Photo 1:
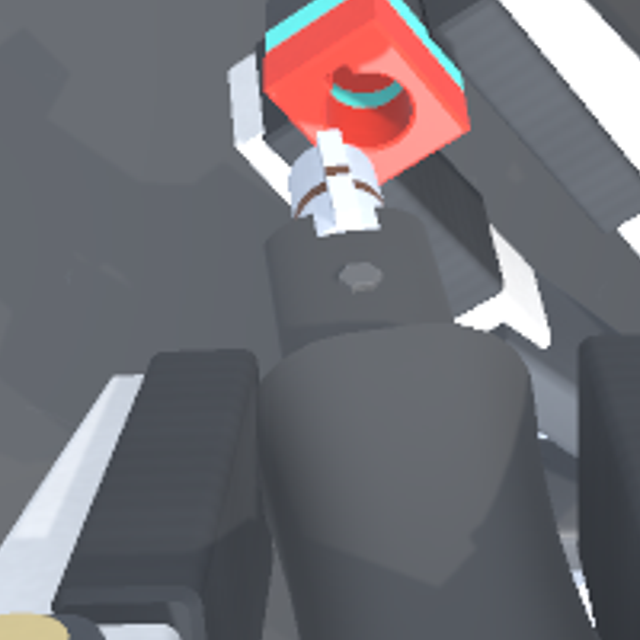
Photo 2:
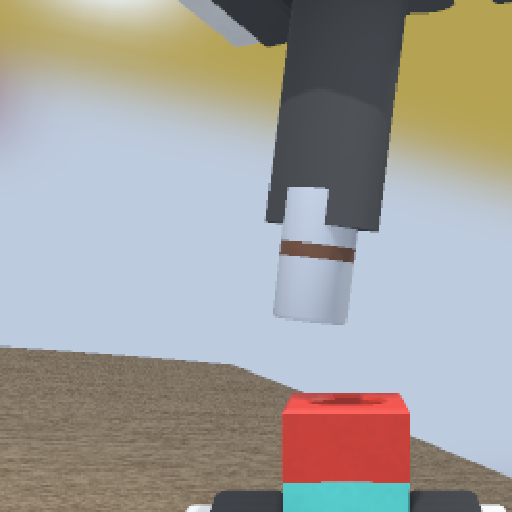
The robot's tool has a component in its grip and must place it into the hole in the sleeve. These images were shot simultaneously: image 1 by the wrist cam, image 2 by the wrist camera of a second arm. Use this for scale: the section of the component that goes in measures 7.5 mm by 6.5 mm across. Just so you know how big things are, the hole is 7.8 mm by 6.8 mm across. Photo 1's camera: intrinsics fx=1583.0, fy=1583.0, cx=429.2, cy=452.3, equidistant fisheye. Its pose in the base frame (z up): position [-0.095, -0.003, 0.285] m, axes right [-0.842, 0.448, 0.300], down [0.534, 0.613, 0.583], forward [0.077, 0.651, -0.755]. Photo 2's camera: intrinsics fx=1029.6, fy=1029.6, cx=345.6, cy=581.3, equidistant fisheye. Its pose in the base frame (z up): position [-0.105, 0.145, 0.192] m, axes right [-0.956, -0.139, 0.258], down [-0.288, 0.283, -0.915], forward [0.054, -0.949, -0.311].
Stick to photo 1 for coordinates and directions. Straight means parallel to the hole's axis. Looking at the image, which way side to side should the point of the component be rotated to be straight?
Right
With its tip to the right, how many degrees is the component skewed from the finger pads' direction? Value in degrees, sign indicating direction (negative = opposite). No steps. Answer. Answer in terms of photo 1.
-8
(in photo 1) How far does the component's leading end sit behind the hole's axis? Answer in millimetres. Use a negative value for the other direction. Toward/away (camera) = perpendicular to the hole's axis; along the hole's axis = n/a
+1.1
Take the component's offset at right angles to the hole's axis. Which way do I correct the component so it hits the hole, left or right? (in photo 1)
right
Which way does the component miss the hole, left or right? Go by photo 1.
left
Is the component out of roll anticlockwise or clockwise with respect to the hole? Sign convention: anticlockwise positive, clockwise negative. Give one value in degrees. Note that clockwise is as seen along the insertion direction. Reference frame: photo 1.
-33
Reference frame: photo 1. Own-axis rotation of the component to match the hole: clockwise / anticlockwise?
Anticlockwise
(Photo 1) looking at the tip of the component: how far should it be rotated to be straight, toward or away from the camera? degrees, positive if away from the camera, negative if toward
-4°
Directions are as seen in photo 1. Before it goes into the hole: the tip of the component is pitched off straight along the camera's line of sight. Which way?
Away from the lens
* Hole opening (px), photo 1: (368, 112)
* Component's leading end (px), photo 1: (331, 178)
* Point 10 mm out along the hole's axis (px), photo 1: (374, 187)
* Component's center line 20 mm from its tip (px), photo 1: (369, 339)
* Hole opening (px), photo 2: (346, 400)
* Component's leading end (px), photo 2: (309, 320)
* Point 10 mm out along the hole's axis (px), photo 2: (346, 285)
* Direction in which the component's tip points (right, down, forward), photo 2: [-0.12, 0.95, 0.29]
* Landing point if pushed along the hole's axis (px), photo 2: (309, 399)
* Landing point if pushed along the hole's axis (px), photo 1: (329, 127)
